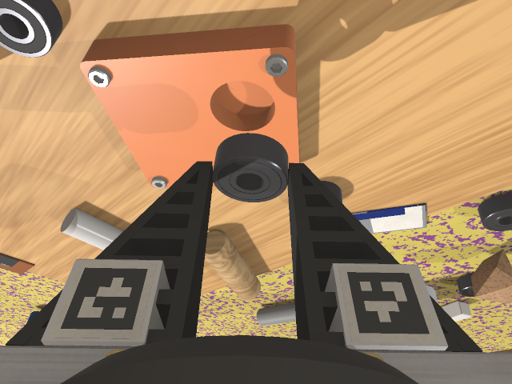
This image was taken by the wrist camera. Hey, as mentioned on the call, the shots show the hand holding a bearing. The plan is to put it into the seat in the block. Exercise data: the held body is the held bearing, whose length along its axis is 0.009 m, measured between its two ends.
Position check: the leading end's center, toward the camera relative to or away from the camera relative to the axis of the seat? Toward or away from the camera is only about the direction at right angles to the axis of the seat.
toward
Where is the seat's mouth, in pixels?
(242, 107)
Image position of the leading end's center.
(252, 158)
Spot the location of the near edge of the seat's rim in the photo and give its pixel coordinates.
(245, 81)
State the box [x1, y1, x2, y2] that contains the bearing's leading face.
[216, 133, 288, 180]
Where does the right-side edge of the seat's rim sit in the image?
(274, 112)
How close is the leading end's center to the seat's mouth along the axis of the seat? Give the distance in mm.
25 mm
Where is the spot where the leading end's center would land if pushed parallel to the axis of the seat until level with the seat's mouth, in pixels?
(257, 101)
